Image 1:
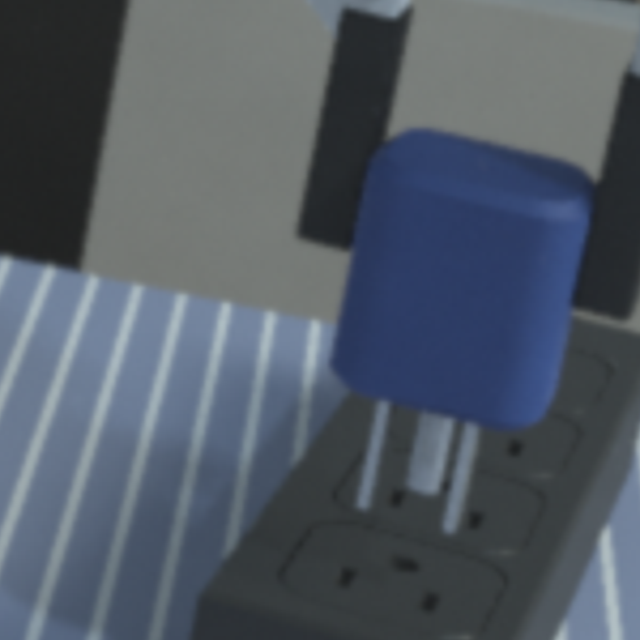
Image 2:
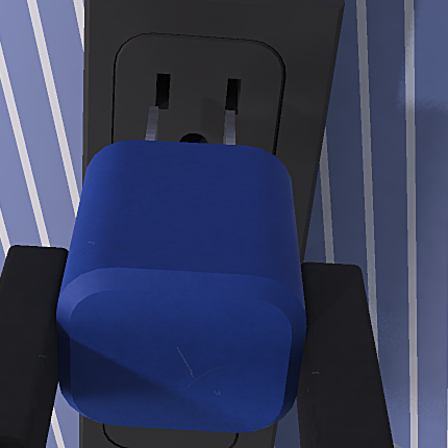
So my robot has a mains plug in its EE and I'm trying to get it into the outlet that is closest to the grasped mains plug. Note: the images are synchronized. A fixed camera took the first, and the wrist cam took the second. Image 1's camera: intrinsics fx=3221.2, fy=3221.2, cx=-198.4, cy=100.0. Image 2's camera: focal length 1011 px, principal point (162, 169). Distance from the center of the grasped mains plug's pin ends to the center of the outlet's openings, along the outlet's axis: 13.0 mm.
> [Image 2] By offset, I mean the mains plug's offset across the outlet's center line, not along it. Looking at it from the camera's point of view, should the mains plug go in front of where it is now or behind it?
behind
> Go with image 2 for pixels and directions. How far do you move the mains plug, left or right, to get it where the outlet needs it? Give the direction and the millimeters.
0.8 mm right
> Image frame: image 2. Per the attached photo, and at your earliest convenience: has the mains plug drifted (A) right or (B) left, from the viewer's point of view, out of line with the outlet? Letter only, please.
B
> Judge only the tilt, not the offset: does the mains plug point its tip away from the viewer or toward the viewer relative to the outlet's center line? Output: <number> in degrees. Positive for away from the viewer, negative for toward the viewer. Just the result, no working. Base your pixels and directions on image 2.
0
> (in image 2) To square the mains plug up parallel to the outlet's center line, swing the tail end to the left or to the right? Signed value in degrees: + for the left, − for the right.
0
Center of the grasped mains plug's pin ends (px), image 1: (414, 502)
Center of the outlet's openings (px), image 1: (393, 577)
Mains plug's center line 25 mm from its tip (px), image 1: (448, 346)
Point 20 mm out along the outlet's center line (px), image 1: (420, 455)
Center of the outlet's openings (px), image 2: (195, 118)
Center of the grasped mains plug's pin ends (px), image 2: (189, 149)
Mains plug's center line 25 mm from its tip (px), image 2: (185, 234)
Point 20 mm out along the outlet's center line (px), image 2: (193, 177)
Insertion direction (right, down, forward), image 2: [0.05, -0.53, 0.84]
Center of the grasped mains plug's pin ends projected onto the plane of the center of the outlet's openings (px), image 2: (191, 113)
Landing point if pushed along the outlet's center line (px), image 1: (397, 581)
